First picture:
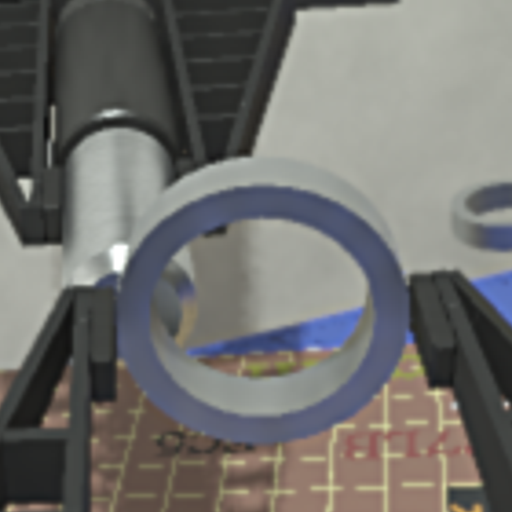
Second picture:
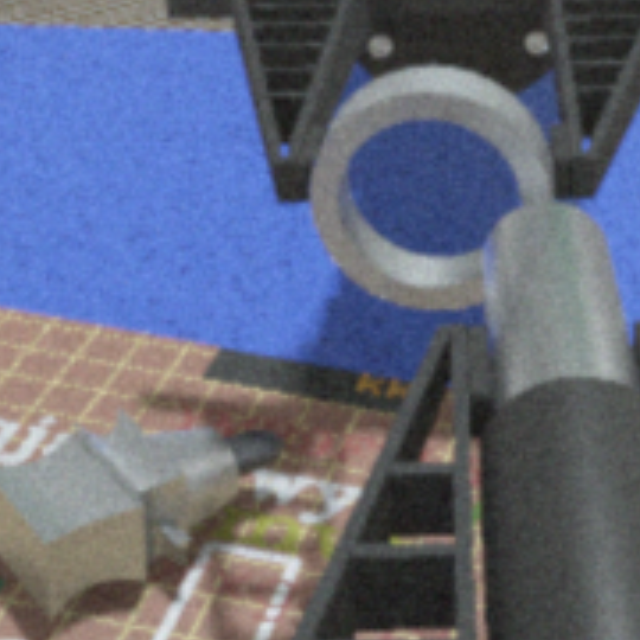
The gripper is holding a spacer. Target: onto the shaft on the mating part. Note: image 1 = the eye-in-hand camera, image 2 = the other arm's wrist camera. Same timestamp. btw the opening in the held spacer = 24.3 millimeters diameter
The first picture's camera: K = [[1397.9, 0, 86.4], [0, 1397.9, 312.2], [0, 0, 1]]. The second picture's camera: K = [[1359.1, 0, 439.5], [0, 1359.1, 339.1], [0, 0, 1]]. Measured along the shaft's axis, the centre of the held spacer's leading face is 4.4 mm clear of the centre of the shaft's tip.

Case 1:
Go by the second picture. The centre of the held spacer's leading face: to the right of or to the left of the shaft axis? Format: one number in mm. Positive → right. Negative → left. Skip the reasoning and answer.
-14.5
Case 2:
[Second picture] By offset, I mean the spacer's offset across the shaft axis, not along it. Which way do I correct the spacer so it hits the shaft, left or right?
right
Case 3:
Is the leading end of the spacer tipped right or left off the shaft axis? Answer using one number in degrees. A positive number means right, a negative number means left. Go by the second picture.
-6
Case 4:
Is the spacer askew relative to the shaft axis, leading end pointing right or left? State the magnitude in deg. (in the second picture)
left, 6°
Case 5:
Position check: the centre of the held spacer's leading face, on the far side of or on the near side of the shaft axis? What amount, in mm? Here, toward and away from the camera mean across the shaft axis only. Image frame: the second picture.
near side, 5.8 mm
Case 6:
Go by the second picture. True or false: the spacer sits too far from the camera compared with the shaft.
False
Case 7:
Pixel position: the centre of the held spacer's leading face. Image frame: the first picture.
[259, 286]
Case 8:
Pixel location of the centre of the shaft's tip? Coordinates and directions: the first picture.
[130, 315]
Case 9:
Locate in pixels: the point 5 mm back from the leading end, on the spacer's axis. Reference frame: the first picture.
[260, 306]
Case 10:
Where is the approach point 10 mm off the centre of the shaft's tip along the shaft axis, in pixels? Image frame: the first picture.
[133, 357]
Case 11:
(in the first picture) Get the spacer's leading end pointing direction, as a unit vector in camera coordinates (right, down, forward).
[0.09, -0.46, 0.88]
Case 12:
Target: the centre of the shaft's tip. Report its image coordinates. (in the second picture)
[545, 252]
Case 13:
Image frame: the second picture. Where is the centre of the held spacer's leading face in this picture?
[429, 205]
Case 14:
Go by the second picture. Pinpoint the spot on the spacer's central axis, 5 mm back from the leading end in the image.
[433, 189]
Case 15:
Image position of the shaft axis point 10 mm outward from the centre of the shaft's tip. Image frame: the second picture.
[540, 218]
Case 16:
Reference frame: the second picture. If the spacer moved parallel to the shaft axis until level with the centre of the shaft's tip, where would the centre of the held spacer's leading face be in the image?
[429, 220]
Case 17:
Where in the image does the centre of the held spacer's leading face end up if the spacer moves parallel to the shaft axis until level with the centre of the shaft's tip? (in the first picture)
[255, 269]
